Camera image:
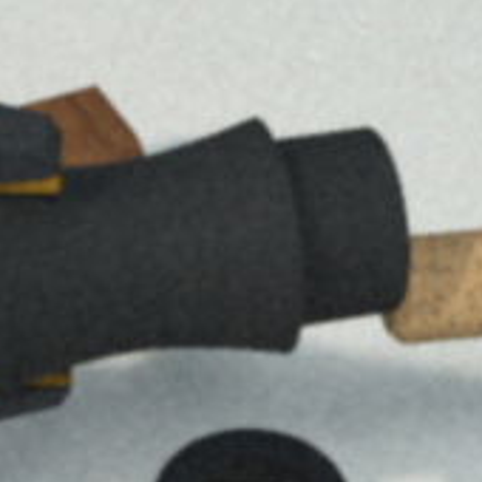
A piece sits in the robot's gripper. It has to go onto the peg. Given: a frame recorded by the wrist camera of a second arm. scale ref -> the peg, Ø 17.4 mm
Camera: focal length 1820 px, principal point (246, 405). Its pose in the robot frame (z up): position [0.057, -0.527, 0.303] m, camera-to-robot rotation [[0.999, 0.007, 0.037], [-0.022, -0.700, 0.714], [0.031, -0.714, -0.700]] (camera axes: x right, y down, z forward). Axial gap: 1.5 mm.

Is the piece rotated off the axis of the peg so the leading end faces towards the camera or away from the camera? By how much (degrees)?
4° away
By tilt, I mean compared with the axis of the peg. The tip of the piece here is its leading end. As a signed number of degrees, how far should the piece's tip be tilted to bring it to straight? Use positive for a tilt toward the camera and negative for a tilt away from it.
+4°
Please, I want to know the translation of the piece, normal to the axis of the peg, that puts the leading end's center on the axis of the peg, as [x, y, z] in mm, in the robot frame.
[0.4, -2.5, -12.8]
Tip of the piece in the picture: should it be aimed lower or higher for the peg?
lower
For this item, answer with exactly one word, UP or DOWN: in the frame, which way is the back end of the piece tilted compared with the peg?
DOWN
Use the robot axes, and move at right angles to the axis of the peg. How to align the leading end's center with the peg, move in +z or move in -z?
-z
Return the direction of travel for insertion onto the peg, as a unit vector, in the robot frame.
[0.99, 0.15, 0.00]
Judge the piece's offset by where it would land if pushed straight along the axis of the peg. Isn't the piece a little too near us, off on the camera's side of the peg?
Yes
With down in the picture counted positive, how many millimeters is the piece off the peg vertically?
-11.3 mm
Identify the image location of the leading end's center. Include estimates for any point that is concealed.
(379, 219)
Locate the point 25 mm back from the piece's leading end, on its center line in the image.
(223, 243)
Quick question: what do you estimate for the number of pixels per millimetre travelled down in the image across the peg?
6.3
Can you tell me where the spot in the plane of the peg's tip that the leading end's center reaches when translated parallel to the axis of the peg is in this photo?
(389, 219)
